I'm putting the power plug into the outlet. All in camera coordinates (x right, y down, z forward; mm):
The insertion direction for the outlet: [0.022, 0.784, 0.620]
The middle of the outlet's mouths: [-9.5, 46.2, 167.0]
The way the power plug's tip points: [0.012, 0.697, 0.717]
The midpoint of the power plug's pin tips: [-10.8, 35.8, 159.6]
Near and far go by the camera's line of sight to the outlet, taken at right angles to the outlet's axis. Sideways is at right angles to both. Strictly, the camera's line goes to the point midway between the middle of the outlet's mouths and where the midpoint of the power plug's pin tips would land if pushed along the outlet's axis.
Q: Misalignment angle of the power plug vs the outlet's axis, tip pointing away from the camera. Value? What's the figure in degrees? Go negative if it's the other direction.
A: 8

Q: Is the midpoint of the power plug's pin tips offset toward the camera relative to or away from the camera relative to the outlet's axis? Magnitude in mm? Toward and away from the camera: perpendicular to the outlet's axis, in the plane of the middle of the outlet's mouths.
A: Away, 0.8 mm

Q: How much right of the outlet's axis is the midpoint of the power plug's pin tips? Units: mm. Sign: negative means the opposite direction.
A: -1.0
